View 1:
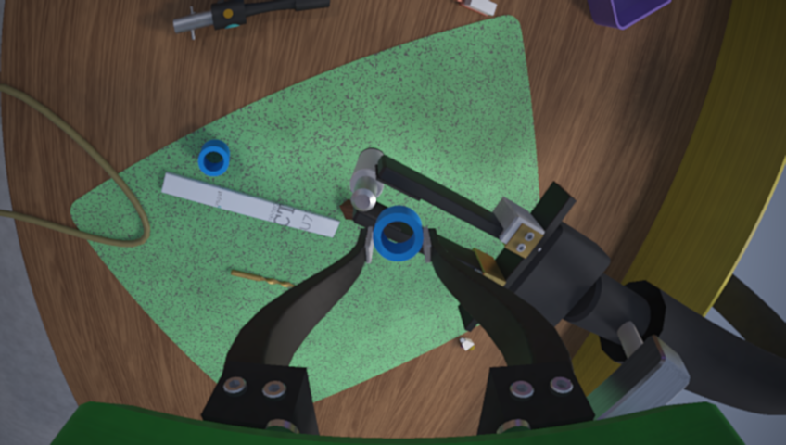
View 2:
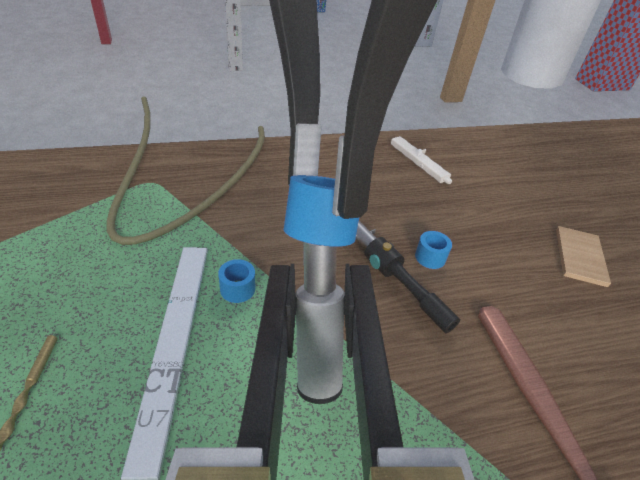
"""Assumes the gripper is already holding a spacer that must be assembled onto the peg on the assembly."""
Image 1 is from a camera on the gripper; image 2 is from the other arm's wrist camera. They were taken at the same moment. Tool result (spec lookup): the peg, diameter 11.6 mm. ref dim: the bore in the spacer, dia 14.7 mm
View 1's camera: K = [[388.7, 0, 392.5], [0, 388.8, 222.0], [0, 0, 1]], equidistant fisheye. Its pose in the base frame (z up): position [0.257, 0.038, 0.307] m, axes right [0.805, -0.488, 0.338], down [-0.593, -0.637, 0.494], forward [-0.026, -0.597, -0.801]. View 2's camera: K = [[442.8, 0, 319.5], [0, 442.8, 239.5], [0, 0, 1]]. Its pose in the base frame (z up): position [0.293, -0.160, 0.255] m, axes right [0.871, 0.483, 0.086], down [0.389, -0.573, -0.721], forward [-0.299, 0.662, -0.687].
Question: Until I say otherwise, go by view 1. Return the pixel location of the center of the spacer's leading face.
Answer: [398, 227]

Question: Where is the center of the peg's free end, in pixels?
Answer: [362, 201]

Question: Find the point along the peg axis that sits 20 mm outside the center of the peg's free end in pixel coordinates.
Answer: [358, 219]

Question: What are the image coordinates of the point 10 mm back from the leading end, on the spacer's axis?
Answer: [398, 233]

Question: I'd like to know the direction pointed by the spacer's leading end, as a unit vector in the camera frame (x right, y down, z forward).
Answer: [0.03, -0.25, 0.97]

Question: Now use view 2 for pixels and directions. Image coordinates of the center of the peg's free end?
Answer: [320, 233]

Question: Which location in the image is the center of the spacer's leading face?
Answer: [319, 234]

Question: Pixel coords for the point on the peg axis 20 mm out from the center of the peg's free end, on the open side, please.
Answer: [320, 177]

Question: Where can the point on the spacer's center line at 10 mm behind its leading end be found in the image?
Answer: [324, 202]

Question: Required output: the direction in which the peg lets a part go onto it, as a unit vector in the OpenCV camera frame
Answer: [0.00, 0.92, 0.38]

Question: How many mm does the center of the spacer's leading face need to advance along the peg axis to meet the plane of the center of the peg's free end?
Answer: 7.5 mm

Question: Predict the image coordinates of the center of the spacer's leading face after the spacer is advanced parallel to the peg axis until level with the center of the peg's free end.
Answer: [319, 257]

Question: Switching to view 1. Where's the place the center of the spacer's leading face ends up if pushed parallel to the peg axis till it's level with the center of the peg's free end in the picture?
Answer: [398, 220]

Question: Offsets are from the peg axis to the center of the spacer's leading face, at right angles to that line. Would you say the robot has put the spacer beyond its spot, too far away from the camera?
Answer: Yes

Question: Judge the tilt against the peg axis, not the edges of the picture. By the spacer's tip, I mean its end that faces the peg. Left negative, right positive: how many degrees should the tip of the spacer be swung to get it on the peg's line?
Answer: -2°

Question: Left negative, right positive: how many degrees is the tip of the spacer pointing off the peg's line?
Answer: 2°

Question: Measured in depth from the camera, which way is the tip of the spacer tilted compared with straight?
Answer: Away from the camera

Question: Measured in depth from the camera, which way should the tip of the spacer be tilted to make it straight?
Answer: Toward the camera

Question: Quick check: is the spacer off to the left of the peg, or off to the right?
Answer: It's off to the right.
